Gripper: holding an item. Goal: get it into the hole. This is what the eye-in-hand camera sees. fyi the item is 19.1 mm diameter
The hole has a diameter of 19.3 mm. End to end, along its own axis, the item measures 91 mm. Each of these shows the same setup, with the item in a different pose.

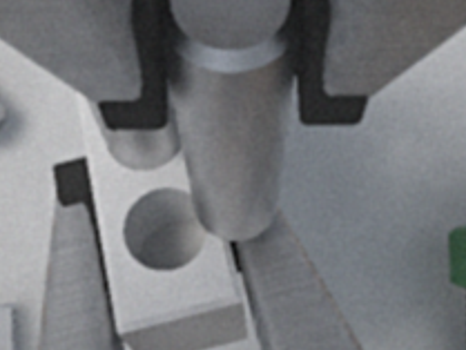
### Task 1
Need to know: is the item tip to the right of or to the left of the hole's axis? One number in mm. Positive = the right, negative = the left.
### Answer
16.7
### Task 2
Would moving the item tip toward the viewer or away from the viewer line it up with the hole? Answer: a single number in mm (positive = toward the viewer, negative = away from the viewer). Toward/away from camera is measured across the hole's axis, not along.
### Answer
1.5
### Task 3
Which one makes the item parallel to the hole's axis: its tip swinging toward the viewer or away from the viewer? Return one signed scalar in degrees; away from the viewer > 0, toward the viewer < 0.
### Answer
-2.7

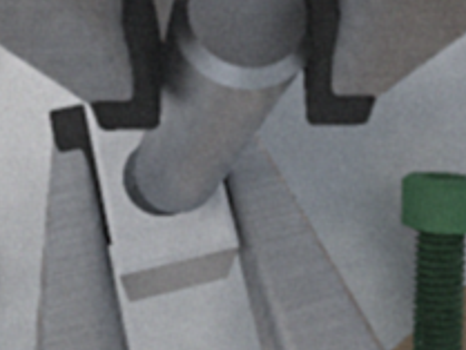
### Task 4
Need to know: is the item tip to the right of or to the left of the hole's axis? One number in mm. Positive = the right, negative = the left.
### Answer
3.0
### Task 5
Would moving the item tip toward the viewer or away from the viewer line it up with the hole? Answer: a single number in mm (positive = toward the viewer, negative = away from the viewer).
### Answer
-1.1
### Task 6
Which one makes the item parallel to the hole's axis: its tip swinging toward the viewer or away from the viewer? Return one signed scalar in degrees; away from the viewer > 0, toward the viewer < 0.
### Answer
-3.2
